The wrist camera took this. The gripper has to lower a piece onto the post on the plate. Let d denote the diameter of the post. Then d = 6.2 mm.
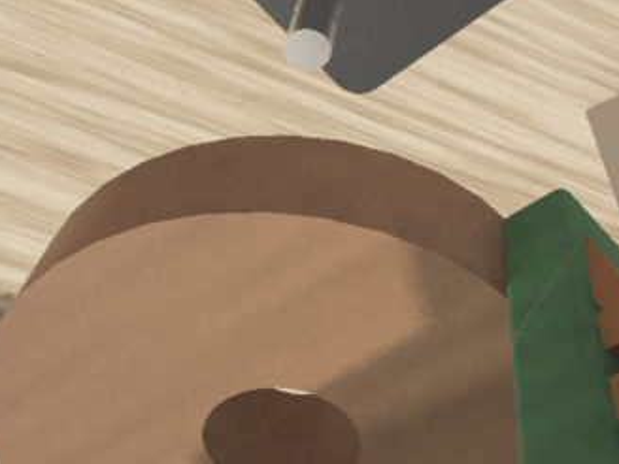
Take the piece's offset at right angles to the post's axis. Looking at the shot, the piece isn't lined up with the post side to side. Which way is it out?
Right
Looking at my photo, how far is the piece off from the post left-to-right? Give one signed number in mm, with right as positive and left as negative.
+5.7 mm
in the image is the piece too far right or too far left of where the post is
too far right
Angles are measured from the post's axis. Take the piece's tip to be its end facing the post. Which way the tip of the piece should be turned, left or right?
It should be turned to the left.
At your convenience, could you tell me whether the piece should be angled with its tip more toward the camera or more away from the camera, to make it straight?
Away
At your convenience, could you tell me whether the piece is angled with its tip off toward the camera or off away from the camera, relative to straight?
Toward
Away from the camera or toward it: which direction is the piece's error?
Away from the camera.
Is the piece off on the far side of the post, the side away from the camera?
Yes
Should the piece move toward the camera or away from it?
toward
